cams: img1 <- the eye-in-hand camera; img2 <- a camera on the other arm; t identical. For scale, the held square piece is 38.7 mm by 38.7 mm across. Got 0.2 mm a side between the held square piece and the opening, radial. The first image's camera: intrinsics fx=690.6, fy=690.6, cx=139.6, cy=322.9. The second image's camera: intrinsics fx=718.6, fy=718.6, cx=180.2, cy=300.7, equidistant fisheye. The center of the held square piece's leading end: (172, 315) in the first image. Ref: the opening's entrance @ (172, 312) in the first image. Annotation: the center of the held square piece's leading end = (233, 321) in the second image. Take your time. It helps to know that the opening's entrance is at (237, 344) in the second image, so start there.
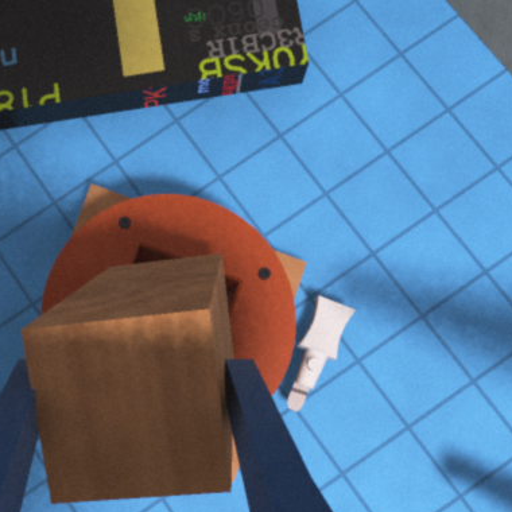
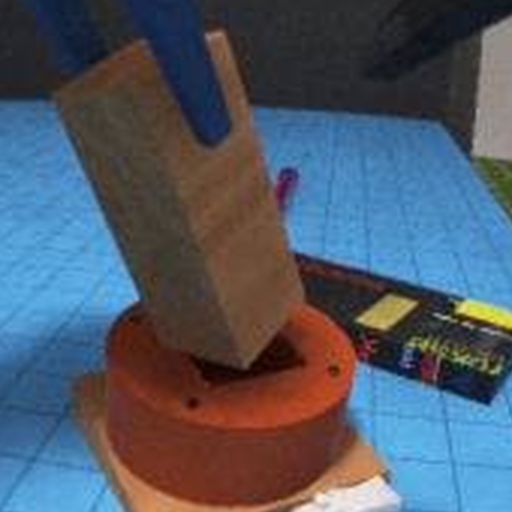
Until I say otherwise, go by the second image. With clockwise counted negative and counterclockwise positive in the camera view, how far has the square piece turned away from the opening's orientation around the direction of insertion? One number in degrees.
+27°
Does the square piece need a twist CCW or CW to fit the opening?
It needs a 27° twist CW.
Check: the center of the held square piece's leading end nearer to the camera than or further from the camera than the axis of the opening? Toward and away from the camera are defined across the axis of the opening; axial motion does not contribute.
nearer
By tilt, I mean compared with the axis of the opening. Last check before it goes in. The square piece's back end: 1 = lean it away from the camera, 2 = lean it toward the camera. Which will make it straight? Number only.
1
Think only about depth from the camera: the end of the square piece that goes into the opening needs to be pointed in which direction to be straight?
Toward the camera
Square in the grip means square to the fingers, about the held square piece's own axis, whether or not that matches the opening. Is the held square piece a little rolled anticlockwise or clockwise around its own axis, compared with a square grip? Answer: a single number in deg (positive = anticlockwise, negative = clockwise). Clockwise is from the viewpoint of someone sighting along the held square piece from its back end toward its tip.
+8
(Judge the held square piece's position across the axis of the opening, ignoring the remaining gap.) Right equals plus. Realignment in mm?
2.4 mm
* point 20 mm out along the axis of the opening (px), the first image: (178, 304)
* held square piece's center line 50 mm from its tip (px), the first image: (155, 351)
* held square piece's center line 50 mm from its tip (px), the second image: (189, 203)
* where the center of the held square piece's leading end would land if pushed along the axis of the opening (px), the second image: (230, 345)
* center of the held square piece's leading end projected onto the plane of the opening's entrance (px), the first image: (169, 319)
